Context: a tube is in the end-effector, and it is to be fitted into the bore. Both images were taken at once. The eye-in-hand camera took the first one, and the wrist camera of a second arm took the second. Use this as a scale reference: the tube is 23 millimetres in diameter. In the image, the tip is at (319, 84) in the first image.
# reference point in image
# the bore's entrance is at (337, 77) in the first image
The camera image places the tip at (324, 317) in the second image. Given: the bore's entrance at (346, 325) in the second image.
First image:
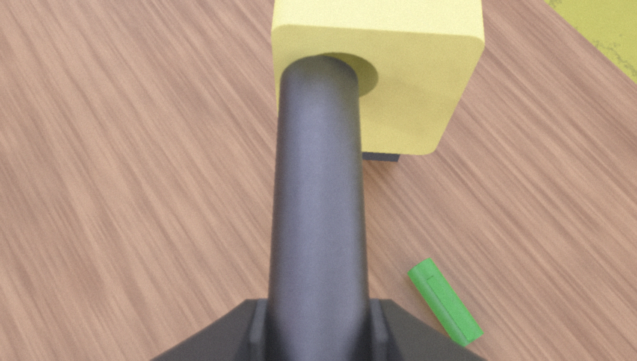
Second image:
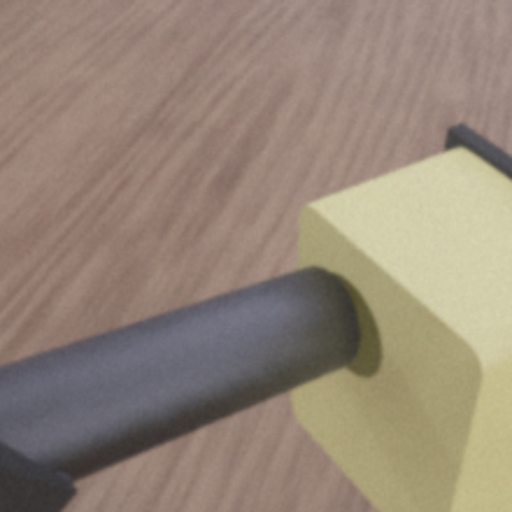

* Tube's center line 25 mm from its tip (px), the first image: (318, 153)
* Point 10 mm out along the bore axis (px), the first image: (335, 107)
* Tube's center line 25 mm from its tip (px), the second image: (227, 353)
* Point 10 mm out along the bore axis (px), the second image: (307, 343)
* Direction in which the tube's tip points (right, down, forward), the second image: [0.73, -0.26, 0.63]
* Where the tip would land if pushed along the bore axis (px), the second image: (331, 314)
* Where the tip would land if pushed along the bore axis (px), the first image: (319, 78)
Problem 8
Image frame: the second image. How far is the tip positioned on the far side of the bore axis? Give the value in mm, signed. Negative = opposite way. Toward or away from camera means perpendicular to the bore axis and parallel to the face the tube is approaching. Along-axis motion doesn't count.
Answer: 3.9
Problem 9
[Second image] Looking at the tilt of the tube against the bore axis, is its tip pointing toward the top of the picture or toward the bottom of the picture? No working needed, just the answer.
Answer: Down
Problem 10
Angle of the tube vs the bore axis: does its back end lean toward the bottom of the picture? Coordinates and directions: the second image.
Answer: No
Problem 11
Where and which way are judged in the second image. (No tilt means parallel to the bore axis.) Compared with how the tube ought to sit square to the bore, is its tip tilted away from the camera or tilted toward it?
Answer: Away from the camera
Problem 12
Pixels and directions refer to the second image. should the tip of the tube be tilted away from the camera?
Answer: no
